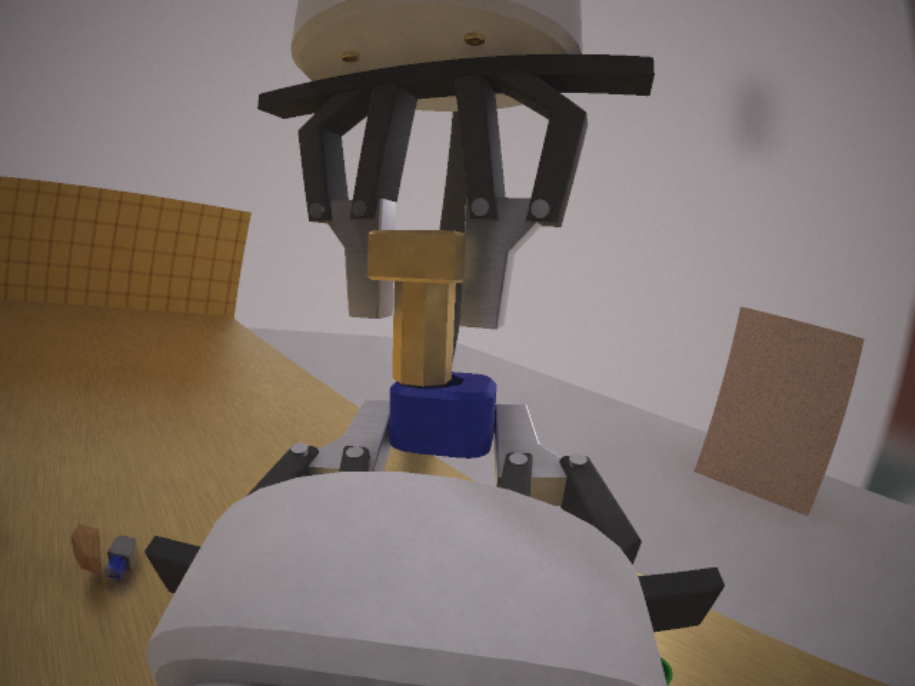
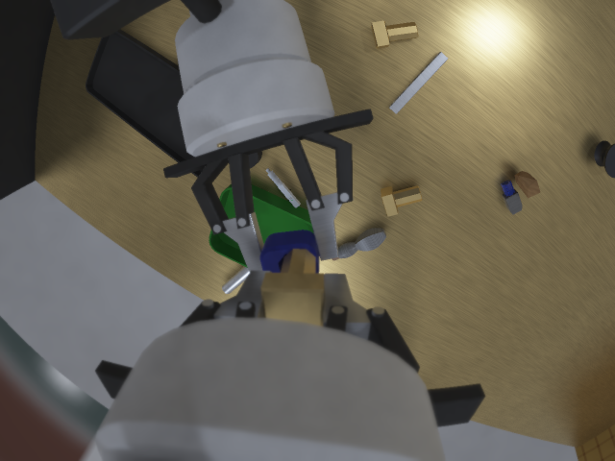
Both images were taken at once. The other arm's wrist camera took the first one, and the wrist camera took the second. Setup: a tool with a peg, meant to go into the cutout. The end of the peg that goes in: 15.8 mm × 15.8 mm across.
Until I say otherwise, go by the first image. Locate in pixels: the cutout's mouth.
(435, 379)
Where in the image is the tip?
(422, 380)
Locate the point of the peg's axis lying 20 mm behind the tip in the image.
(424, 311)
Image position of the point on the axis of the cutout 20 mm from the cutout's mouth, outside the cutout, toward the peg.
(437, 311)
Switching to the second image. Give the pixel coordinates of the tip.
(300, 262)
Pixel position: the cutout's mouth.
(294, 267)
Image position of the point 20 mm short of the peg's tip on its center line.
(297, 284)
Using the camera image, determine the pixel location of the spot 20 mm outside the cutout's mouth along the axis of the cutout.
(290, 289)
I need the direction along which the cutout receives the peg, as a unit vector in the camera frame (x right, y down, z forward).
[0.05, -0.41, 0.91]
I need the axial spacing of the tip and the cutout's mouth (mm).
0
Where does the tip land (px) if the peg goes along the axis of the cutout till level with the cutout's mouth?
(300, 261)
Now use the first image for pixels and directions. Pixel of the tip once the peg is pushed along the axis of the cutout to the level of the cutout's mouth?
(422, 380)
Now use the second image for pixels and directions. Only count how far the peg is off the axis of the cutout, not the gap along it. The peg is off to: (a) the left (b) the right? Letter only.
b
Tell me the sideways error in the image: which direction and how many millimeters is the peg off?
Right, 3 mm
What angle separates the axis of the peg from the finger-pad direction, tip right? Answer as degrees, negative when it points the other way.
0
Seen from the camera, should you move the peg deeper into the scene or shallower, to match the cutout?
Deeper
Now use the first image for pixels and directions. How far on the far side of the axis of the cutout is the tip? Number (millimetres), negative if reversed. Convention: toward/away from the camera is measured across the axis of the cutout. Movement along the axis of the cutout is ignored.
-2
